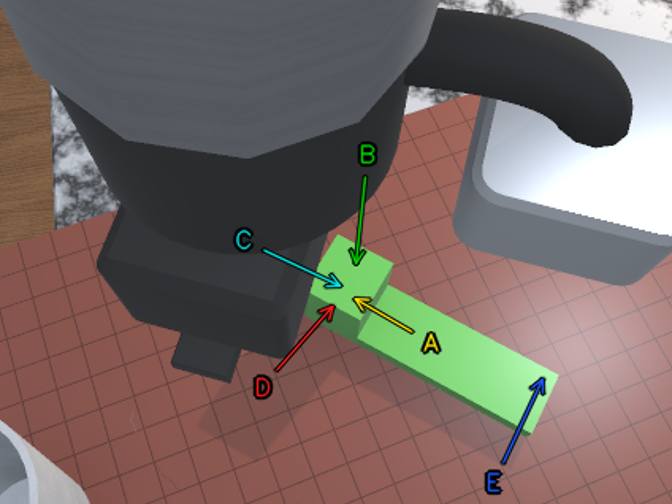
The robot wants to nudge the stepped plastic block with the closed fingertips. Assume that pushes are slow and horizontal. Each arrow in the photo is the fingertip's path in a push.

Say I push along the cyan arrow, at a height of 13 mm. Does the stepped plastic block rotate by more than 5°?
No
